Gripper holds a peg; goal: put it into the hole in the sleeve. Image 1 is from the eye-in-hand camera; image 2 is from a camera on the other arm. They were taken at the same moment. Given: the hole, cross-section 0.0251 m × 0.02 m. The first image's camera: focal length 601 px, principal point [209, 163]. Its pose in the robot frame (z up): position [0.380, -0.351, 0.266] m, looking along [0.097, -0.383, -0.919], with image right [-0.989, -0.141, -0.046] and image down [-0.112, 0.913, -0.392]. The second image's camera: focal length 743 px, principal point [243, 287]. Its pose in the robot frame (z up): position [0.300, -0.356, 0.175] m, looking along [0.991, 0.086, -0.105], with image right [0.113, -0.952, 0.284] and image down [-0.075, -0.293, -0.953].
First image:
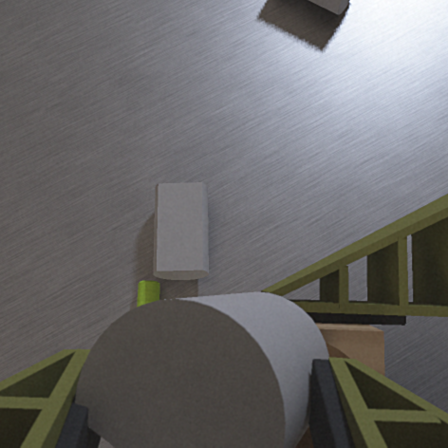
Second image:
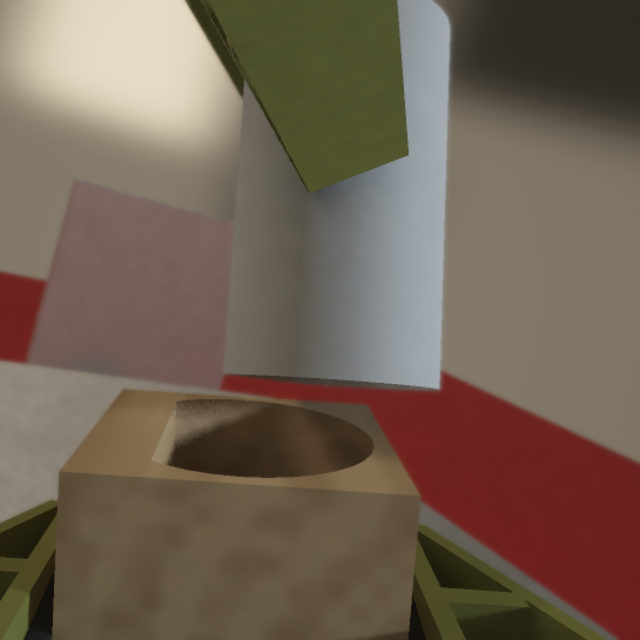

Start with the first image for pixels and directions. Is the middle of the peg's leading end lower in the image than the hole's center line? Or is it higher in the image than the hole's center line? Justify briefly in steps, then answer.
Tip at [258, 364], hole at [300, 414]
Gap along the axis ≈ 3.7 mm
Pushed straight in, it lands at [257, 361]
Its miss has a component of 52.3 px toward the top of the picture
Scale that way ≈ 6.14 px/mm
Offset = 52.3 / 6.14 = 8.5 mm
So: Higher

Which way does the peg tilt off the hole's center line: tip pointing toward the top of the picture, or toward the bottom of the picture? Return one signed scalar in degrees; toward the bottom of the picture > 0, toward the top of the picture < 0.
1

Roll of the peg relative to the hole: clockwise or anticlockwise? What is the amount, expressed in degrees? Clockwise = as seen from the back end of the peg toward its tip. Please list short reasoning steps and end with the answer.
Across its tip, its midline runs from [200, 326] to [320, 406]
Matched to the hole, that would run from [191, 359] to [329, 370]
So it's rolled about 29° clockwise
So: 29° clockwise
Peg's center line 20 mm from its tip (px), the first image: [224, 384]
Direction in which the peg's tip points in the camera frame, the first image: [0.30, 0.18, 0.94]
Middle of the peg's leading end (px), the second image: [324, 382]
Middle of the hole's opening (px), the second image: [242, 431]
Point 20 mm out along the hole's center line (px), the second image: [256, 224]
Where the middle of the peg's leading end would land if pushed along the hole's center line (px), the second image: [321, 416]

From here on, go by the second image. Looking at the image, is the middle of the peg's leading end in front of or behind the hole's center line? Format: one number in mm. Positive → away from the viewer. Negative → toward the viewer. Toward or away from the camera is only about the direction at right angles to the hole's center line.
7.9

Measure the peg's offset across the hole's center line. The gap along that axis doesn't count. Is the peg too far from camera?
Yes
